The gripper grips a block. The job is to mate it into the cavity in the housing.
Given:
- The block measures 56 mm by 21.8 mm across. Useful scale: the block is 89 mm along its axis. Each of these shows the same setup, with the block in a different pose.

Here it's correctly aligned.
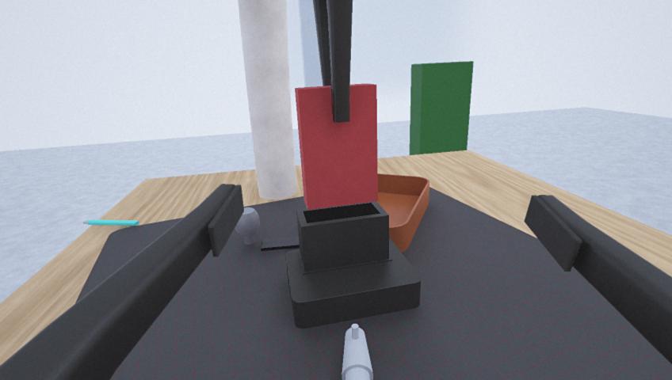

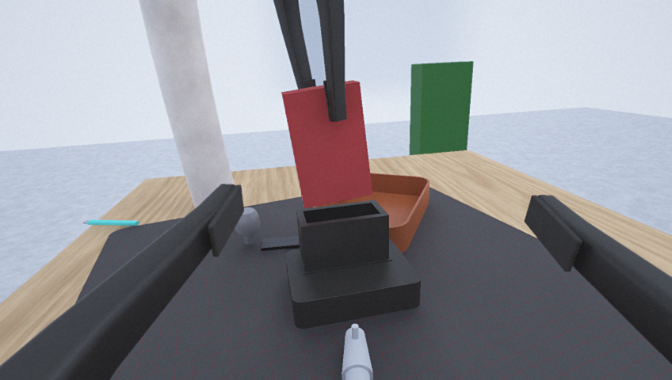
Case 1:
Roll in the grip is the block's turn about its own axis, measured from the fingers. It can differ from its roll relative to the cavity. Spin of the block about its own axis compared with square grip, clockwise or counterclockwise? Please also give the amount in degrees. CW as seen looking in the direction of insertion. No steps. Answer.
Clockwise, 24.2°
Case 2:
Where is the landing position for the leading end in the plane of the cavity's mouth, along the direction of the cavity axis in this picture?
(337, 208)

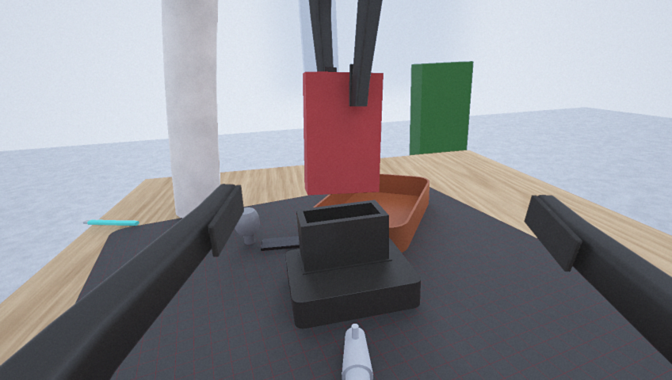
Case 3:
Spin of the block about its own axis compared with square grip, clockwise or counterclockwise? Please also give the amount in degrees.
Clockwise, 26.3°
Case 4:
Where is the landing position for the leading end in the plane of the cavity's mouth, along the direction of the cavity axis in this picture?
(342, 212)

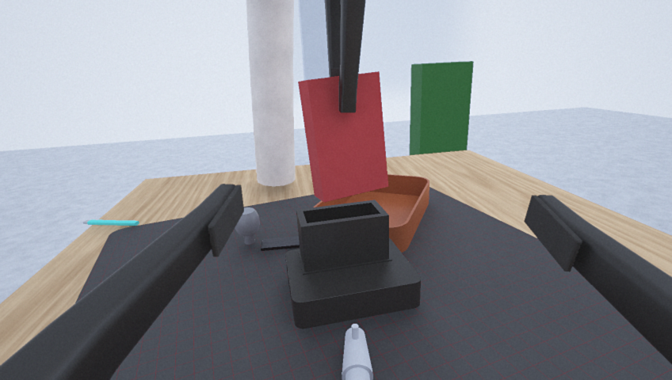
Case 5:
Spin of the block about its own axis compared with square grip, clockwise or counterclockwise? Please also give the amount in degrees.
Counterclockwise, 11.5°
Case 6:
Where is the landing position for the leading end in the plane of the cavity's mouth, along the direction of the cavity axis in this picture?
(352, 210)

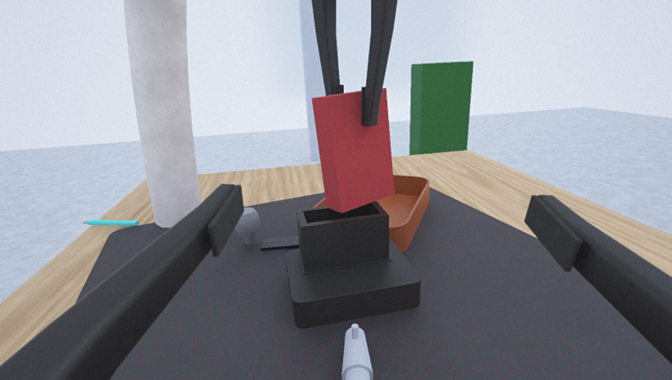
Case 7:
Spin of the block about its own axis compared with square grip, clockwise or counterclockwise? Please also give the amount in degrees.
Clockwise, 14.0°
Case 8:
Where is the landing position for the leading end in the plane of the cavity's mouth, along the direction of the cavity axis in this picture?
(361, 204)

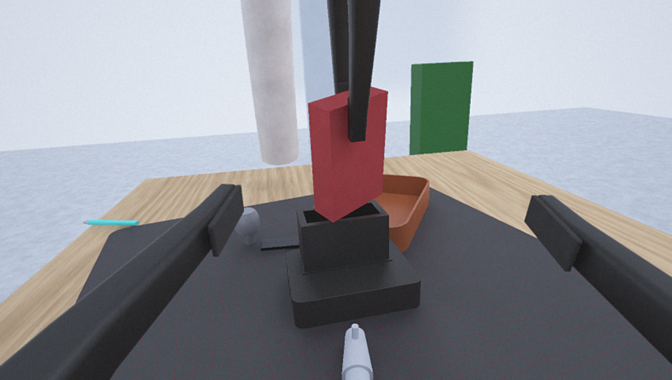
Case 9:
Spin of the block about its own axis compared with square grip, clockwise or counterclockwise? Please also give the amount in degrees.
Counterclockwise, 30.1°
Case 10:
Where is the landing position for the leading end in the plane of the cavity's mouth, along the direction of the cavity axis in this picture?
(349, 208)

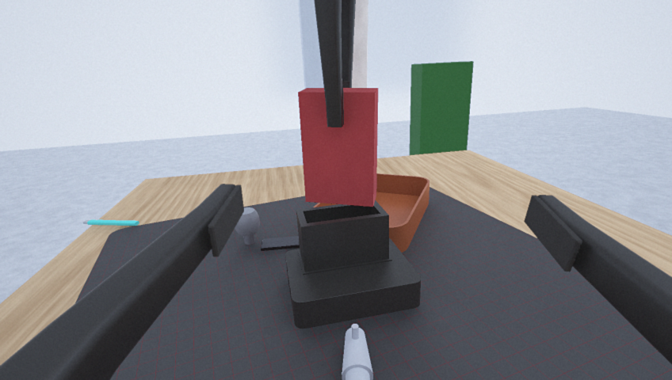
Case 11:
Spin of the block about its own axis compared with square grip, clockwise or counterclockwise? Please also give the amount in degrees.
0.0°
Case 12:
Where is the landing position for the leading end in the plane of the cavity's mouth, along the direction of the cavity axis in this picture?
(341, 206)

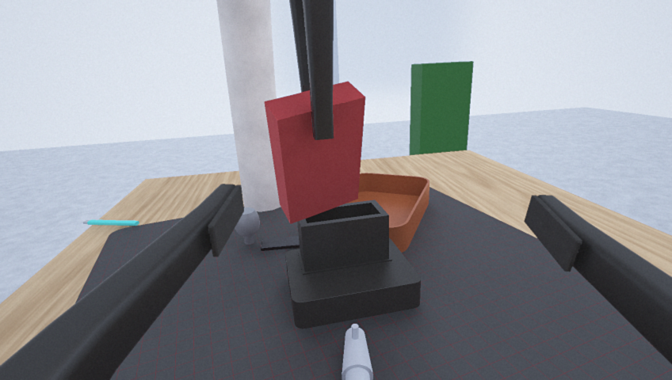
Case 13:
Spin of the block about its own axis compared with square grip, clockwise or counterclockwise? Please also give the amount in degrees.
Counterclockwise, 14.2°
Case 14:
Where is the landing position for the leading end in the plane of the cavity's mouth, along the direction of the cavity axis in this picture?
(320, 219)
